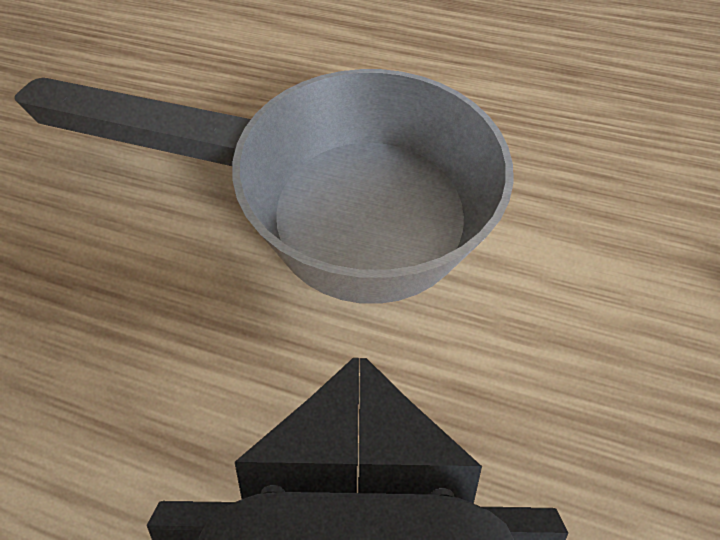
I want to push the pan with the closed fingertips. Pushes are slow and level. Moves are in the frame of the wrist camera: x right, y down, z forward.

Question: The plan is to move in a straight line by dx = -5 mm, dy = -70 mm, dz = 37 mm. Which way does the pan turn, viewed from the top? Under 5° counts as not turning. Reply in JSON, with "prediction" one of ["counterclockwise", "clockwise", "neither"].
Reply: {"prediction": "neither"}

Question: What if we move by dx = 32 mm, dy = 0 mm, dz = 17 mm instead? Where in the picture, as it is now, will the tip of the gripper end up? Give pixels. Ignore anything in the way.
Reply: (437, 359)

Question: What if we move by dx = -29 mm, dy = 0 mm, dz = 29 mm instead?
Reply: (294, 352)
